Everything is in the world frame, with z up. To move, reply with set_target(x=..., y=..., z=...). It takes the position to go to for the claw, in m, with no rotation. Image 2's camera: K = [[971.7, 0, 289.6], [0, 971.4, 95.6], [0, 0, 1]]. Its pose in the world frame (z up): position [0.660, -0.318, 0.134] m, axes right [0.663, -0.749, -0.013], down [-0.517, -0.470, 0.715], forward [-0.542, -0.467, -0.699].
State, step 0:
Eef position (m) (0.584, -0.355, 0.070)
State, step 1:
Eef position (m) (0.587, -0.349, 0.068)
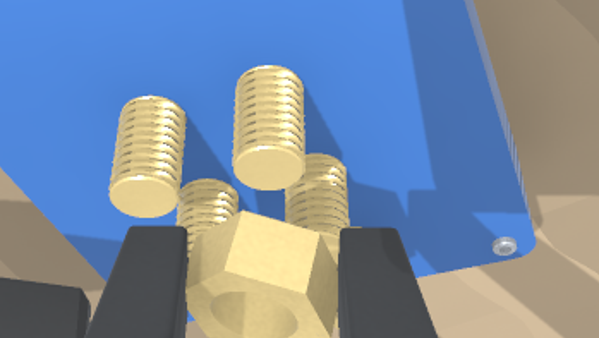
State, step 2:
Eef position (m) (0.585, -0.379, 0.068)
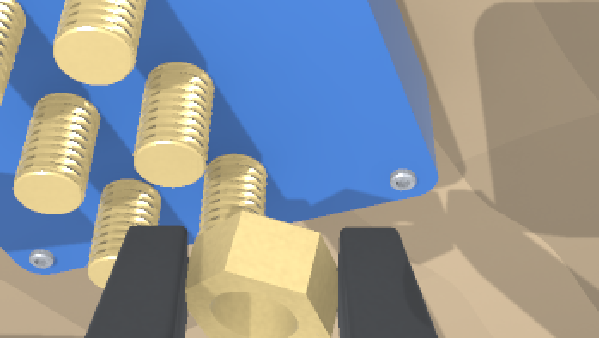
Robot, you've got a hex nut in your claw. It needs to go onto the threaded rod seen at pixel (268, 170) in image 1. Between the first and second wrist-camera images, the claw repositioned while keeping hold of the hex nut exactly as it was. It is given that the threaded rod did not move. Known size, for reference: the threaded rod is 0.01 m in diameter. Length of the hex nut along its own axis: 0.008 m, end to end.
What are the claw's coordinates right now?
(0.585, -0.379, 0.068)
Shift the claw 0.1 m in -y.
set_target(x=0.585, y=-0.479, z=0.068)
